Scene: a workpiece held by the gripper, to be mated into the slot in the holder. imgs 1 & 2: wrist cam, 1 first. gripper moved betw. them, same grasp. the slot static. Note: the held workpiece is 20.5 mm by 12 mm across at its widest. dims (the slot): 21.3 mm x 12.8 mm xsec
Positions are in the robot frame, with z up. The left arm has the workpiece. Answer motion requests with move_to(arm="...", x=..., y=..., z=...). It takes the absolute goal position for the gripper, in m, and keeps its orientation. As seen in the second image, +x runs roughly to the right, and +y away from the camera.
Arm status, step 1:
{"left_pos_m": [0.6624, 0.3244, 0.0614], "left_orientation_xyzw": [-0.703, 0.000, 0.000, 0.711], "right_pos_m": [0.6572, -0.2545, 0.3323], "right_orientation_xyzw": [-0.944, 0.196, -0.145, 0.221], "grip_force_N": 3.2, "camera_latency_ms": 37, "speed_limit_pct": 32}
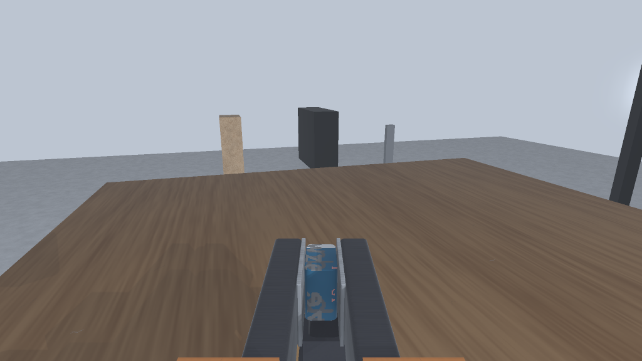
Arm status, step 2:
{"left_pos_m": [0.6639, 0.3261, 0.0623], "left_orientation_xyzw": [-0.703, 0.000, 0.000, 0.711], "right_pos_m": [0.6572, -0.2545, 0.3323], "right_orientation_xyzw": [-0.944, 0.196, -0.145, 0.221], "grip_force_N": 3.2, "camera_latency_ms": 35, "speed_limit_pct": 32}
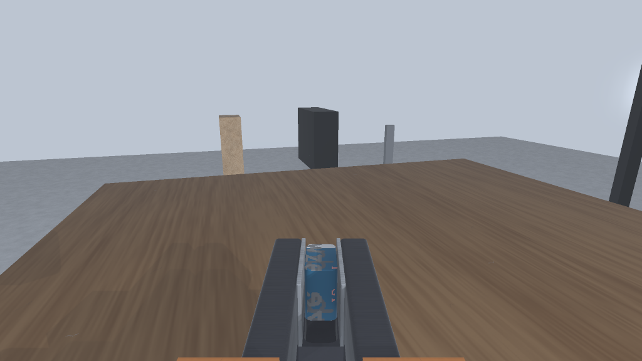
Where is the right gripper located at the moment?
[0.6572, -0.2545, 0.3323]
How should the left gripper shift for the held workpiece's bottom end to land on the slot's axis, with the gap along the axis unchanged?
move_to(arm="left", x=0.6639, y=0.3261, z=0.0623)
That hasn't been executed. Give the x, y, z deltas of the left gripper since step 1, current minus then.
[0.0015, 0.0017, 0.0009]
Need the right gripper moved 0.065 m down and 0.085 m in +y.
move_to(arm="right", x=0.6572, y=-0.1695, z=0.2673)
